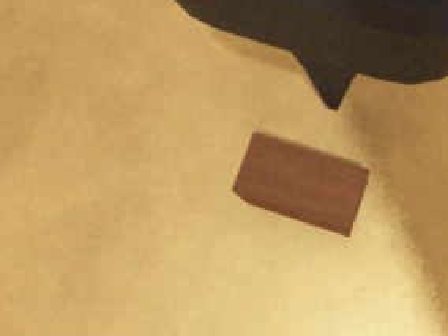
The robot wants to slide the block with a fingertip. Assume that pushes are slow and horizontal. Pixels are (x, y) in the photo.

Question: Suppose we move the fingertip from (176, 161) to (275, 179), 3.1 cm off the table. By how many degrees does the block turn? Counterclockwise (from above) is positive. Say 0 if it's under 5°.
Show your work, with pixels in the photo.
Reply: In the photo, it goes mostly right.
The center of mass is at (303, 187). Projected to the push's height, it's at (302, 183).
The push's line passes through the center of mass.
Pushing right, through the center of mass, slides it with almost no turn.
Answer: 0
